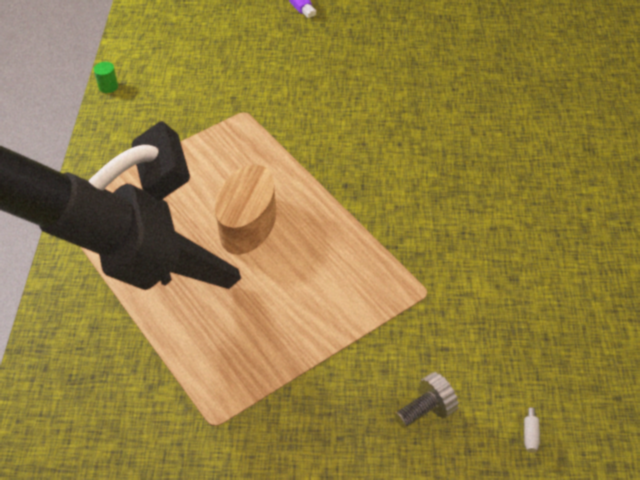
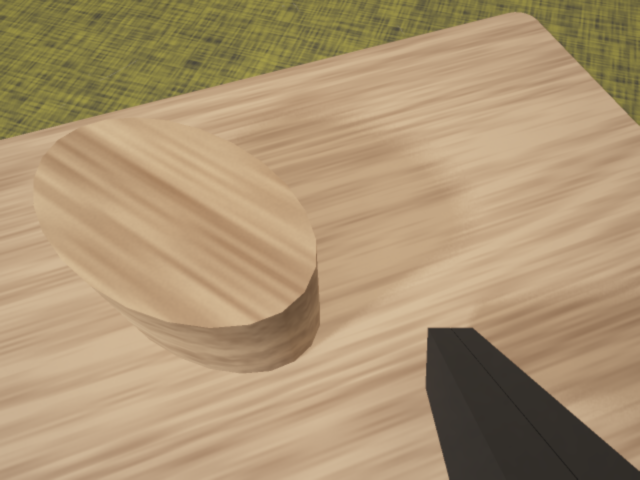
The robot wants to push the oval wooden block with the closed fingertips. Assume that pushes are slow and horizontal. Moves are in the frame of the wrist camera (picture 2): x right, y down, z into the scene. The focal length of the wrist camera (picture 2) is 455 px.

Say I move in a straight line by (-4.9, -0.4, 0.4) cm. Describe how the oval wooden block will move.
It slides, and turns clockwise by about 10° (seen from above).

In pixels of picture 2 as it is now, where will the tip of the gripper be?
(276, 338)

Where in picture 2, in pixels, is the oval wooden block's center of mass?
(189, 246)

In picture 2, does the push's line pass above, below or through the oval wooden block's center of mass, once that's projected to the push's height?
Below it
